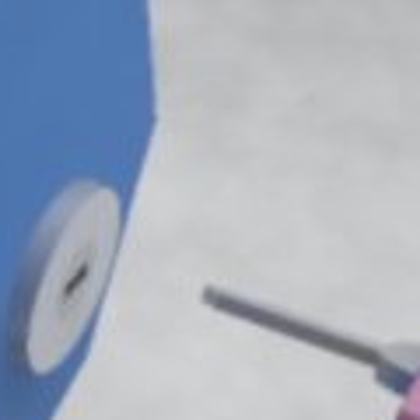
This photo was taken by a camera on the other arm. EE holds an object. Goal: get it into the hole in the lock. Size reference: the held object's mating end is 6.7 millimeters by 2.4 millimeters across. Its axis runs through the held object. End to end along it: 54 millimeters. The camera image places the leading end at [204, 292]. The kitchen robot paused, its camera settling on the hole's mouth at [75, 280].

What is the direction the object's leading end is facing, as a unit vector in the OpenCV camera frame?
[-0.88, -0.30, 0.38]
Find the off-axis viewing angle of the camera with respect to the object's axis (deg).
74 deg
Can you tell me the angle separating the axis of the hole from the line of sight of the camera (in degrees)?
73 deg
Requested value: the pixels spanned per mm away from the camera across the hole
2.0
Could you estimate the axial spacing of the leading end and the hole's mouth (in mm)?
19.8 mm
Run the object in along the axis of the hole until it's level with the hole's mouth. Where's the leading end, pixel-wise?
[78, 242]
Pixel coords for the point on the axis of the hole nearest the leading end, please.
[199, 330]
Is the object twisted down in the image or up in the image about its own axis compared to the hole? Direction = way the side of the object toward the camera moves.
Up
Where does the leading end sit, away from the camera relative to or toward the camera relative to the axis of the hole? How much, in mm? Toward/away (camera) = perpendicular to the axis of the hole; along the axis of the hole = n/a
Toward, 5.3 mm
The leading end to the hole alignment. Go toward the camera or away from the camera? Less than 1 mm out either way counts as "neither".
Away
